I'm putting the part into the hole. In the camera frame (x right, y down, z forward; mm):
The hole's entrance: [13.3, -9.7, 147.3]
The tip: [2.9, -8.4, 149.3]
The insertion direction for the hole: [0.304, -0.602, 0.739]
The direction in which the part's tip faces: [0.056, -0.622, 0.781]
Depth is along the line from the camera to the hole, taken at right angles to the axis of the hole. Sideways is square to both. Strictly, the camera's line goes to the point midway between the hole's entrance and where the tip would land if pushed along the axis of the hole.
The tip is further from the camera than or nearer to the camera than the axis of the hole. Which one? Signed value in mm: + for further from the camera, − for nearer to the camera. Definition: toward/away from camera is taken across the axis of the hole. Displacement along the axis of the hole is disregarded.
5.3
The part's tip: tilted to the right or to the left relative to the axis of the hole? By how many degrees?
Left, 14 deg
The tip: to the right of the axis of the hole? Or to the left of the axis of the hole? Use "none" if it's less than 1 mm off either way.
Left
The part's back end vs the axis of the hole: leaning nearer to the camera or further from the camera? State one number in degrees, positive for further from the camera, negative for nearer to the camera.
-5
